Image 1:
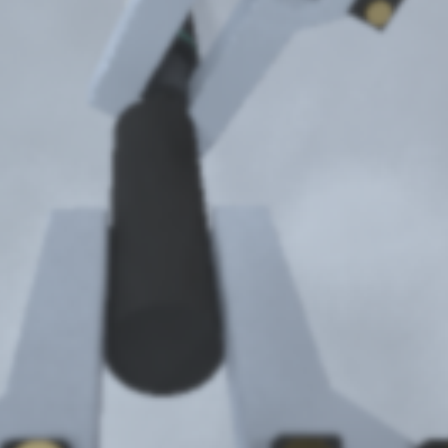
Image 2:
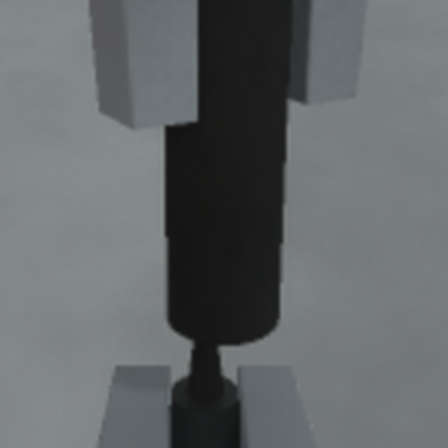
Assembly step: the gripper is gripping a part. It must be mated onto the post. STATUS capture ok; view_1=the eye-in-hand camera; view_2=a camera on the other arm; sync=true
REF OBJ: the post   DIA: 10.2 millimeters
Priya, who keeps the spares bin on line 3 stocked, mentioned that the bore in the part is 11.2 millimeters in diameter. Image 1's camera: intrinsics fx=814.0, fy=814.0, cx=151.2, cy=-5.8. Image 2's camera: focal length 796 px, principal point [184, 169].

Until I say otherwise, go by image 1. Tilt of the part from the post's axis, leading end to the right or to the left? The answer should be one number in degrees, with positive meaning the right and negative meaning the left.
0.0
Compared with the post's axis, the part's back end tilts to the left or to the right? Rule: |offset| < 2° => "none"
none
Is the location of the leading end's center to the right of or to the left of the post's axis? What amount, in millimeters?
Left, 2.1 mm
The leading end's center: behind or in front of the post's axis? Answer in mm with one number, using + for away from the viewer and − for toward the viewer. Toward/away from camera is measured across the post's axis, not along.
-0.8
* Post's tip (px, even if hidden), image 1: [166, 130]
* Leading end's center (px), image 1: [154, 133]
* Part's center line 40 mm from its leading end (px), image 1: [162, 298]
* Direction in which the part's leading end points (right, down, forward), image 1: [-0.02, -0.38, 0.93]
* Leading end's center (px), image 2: [222, 318]
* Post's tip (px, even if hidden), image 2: [205, 332]
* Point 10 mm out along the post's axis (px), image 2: [206, 262]
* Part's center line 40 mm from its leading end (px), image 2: [227, 7]
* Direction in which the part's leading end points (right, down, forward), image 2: [0.00, 0.95, 0.31]
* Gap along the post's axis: 1.9 mm
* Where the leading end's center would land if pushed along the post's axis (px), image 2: [222, 331]
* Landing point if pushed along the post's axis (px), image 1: [154, 127]
